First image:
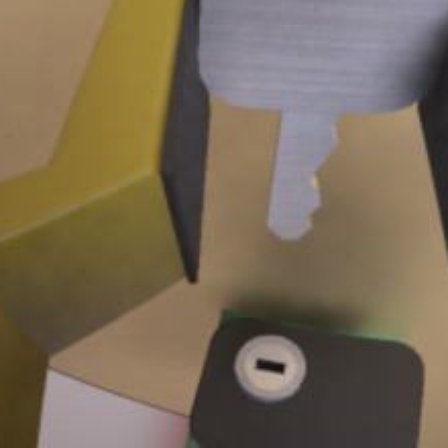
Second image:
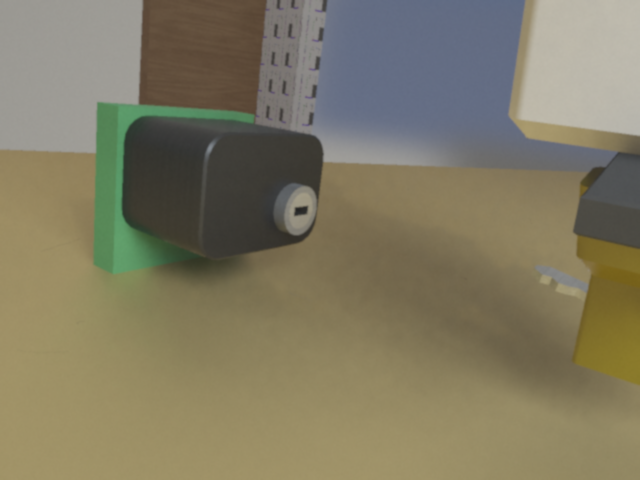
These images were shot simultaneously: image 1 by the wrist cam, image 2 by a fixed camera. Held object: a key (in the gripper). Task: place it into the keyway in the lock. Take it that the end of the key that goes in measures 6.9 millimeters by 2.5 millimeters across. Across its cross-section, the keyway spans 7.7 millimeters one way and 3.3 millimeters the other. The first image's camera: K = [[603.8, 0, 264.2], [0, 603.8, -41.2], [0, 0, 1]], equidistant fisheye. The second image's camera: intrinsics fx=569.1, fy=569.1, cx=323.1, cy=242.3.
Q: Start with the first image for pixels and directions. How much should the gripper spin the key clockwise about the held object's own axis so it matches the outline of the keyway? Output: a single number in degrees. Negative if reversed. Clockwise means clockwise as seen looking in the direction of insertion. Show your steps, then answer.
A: Across its leading end, its midline runs from (281, 232) to (296, 232)
Matched to the keyway, that would run from (281, 230) to (296, 233)
So it's rolled about 11° anticlockwise
Answer: +11
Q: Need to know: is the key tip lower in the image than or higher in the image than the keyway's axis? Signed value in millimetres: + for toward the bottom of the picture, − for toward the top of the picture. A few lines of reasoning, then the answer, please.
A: Leading end at (289, 232), keyway at (270, 366)
Gap along the axis ≈ 81.3 mm
Pushed straight in, it lands at (260, 370)
Its miss has a component of 3.9 px toward the bottom of the picture
Scale that way ≈ 3.58 px/mm
Offset = 3.9 / 3.58 = 1.1 mm
Answer: +1.1
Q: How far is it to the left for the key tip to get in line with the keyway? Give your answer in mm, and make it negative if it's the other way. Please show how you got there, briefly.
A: Leading end at (289, 232), keyway at (270, 366)
Gap along the axis ≈ 81.3 mm
Pushed straight in, it lands at (260, 370)
Its miss has a component of 10.5 px to the left
Scale that way ≈ 3.98 px/mm
Offset = 10.5 / 3.98 = 2.6 mm
Answer: -2.6
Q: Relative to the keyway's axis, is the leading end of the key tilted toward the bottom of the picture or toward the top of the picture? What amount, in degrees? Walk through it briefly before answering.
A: Leading end at (289, 232)
30 mm back along its center line: (319, 64)
If it were straight, that would be at (314, 97)
The difference has a component of 36.6 px toward the top of the picture
At about 7.1 px/mm, that's 36.6 / 7.1 = 5.2 mm
Its tail end leans asin(5.2 / 30) = 10° that way, so its leading end points toward the bottom of the picture
Answer: down, 10°
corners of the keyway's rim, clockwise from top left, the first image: (256, 357), (286, 363), (284, 374), (254, 369)
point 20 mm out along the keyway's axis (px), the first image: (276, 345)
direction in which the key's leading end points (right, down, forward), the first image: [-0.09, 0.89, 0.45]
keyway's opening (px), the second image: (301, 210)
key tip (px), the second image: (534, 270)
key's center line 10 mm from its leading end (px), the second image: (569, 286)
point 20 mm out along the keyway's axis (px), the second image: (347, 224)
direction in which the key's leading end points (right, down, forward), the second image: [-0.76, -0.42, 0.50]
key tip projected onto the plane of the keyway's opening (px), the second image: (305, 205)
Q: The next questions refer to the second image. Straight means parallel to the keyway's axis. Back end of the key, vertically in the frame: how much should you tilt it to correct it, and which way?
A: 10°, up
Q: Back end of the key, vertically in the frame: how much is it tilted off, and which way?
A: 10°, down
